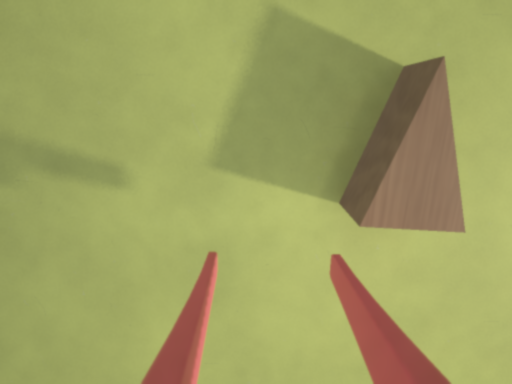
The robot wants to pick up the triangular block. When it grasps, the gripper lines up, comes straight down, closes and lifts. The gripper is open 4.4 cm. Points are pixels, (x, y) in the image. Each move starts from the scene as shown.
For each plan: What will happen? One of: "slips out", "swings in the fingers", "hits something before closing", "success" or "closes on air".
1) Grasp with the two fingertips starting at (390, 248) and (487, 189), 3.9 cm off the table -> closes on air
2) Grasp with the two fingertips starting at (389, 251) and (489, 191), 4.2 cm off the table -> closes on air
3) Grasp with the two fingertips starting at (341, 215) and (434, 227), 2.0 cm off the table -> hits something before closing
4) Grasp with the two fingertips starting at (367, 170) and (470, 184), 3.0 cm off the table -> success
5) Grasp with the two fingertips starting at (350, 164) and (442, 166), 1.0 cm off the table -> success
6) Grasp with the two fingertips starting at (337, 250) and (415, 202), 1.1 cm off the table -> hits something before closing
